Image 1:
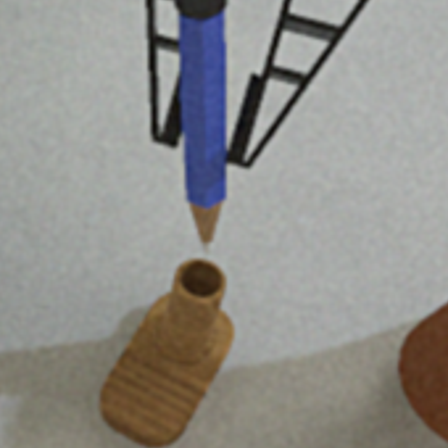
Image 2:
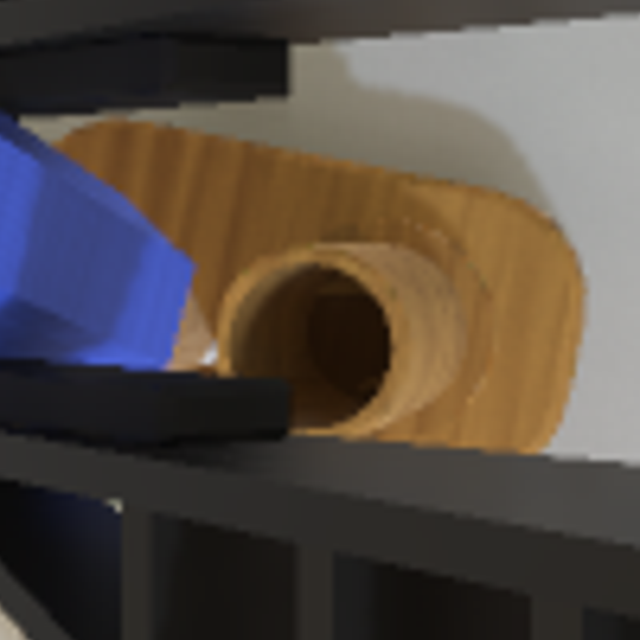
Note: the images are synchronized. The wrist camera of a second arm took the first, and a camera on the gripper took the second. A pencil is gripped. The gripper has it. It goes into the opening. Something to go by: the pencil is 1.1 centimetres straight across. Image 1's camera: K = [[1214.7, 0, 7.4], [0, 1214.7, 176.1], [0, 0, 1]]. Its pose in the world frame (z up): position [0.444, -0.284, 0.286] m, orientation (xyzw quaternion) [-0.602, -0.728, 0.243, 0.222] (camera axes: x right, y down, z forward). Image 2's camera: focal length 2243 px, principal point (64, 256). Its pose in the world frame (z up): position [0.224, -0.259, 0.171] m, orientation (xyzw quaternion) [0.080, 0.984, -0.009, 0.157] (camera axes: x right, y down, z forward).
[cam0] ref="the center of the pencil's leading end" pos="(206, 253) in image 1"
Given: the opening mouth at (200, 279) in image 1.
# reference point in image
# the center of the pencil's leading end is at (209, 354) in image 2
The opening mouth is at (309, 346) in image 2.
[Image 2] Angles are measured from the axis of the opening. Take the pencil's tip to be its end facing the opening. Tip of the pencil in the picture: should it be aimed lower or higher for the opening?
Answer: higher
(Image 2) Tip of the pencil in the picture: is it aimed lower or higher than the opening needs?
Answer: lower
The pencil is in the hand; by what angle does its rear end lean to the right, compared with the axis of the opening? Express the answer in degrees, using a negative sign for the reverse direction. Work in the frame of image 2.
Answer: 0
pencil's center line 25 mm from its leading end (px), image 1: (205, 188)
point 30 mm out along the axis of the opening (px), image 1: (219, 211)
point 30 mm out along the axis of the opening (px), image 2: (198, 370)
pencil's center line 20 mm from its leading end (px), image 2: (118, 307)
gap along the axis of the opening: 16.0 mm
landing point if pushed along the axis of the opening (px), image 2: (266, 343)
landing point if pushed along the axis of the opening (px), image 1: (197, 287)
